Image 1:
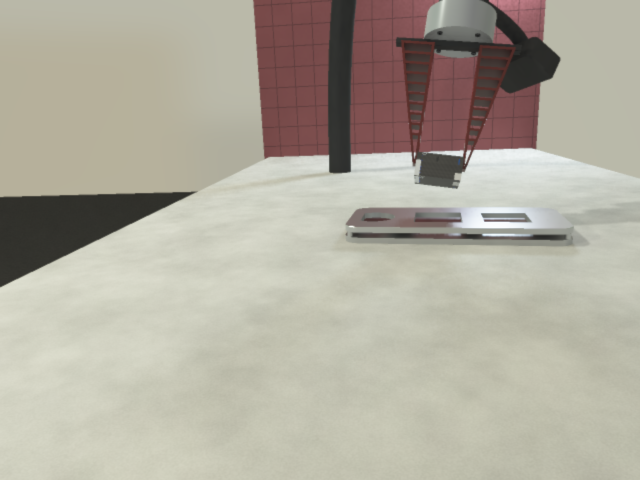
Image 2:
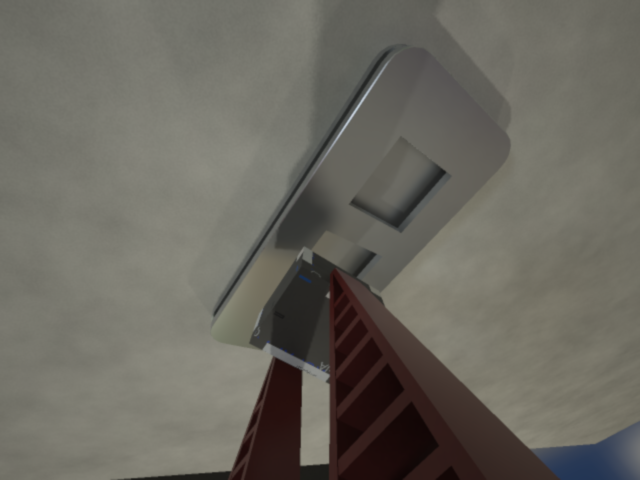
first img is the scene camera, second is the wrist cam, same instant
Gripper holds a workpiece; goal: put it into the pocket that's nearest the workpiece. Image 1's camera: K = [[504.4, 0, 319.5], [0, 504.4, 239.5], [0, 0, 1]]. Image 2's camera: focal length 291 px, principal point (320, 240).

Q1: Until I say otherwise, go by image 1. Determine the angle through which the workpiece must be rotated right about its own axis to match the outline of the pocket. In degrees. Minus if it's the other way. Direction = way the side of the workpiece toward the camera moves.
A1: 0
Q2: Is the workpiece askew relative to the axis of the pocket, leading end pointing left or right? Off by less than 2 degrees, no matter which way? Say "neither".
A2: left
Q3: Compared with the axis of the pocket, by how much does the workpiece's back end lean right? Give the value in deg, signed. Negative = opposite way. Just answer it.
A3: +7
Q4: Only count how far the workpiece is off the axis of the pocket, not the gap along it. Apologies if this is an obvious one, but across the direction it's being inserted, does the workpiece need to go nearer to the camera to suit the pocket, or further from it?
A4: nearer
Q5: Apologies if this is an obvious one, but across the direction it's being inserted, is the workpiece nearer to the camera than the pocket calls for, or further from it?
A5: further
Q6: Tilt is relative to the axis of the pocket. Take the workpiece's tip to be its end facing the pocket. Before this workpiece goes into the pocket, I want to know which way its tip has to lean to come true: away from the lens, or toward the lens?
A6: Away from the lens
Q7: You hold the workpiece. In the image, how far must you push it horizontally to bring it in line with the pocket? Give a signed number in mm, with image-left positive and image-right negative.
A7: -1.9 mm
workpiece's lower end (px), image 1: (436, 182)
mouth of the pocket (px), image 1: (437, 217)
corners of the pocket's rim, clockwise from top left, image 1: (415, 212), (460, 212), (462, 222), (413, 222)
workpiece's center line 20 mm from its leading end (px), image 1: (439, 161)
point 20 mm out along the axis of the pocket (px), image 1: (438, 195)
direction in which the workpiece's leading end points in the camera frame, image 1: [-0.16, 0.99, -0.05]
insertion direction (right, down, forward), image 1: [0.04, 0.97, 0.25]
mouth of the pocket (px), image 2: (334, 270)
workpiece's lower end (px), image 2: (318, 302)
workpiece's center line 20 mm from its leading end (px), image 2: (318, 328)
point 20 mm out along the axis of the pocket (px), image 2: (343, 295)
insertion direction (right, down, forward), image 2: [-0.21, -0.58, 0.79]
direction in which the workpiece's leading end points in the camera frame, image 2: [0.00, -0.33, 0.95]
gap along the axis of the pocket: 29.6 mm
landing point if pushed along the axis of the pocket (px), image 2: (307, 262)
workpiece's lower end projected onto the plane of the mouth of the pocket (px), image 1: (435, 213)
